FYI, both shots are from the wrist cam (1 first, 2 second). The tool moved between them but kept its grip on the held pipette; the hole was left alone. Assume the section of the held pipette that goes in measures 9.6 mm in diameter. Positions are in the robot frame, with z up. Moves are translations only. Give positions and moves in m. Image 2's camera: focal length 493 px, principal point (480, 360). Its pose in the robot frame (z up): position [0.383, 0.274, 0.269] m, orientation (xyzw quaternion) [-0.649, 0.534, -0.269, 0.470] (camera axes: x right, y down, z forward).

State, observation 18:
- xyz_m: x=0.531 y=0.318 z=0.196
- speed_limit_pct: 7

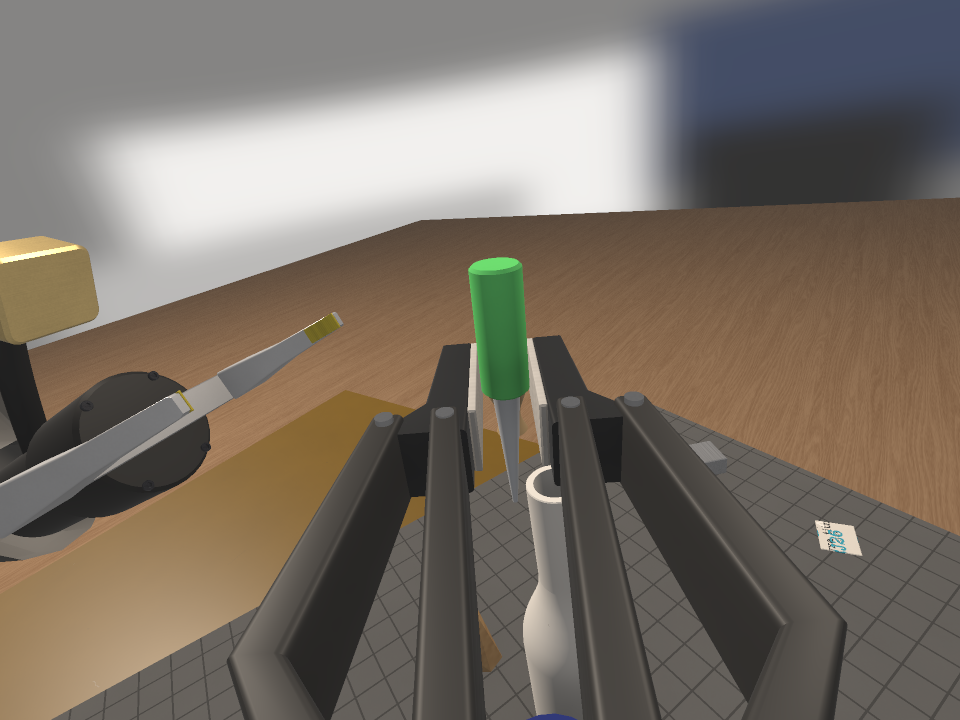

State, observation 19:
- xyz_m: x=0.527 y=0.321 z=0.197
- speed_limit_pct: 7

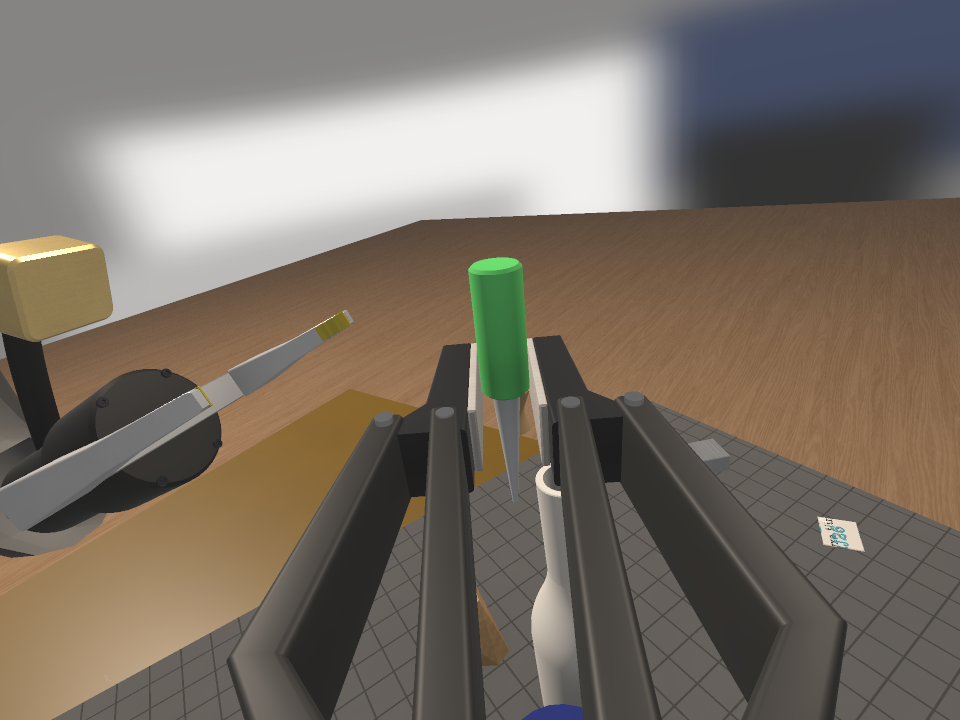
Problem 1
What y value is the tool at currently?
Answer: 0.321 m
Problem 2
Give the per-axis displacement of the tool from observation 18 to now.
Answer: x=-0.004 y=0.003 z=0.001
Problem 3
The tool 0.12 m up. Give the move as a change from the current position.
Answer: x=0.000 y=0.000 z=0.120
